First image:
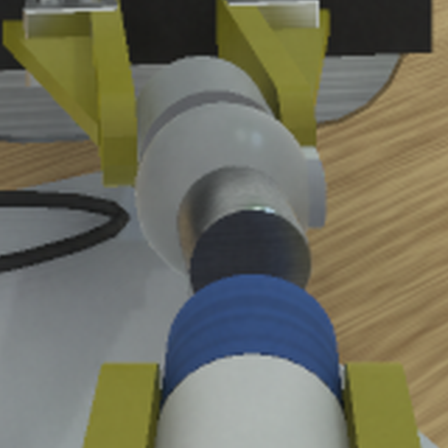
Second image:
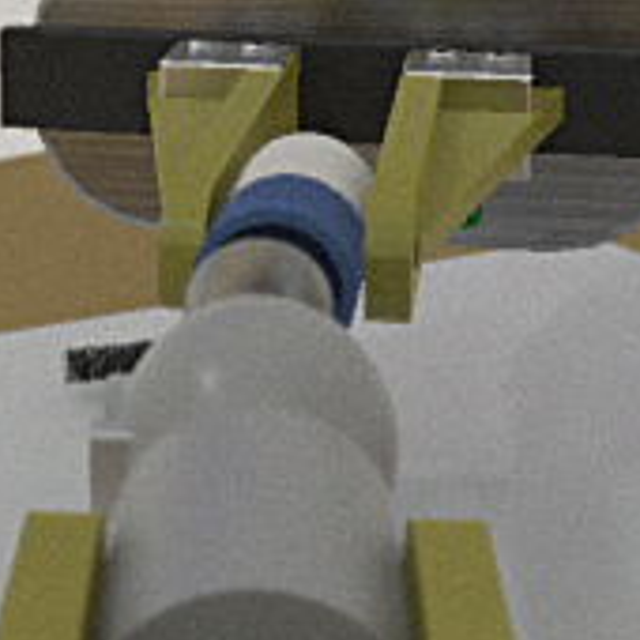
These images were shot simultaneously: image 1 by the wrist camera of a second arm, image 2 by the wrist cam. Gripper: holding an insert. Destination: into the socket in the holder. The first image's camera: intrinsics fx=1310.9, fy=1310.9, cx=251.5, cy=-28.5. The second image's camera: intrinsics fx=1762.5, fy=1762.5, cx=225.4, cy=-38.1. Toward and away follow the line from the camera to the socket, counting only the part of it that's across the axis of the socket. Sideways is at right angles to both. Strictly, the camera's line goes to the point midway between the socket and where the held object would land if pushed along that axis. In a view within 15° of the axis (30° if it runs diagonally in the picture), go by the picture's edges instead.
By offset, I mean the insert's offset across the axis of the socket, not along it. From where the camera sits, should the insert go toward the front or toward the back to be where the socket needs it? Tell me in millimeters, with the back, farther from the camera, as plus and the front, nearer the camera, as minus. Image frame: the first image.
+2.6 mm
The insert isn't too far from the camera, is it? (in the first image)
No, it isn't.
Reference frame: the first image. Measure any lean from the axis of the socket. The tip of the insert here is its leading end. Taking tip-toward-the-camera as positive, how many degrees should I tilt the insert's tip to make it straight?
-6 degrees
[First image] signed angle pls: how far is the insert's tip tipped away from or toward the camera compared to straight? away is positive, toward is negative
-6°
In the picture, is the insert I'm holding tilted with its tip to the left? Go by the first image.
No
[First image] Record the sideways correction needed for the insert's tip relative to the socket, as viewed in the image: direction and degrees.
Left, 7°
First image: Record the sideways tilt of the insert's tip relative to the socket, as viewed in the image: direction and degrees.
Right, 7°
